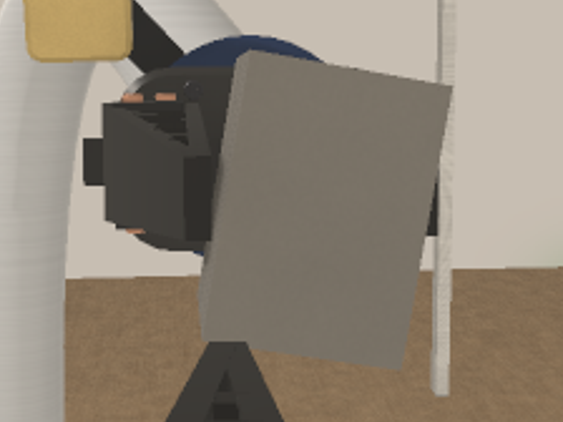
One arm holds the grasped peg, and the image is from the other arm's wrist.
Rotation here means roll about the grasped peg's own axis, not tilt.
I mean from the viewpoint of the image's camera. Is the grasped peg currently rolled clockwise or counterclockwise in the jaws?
clockwise
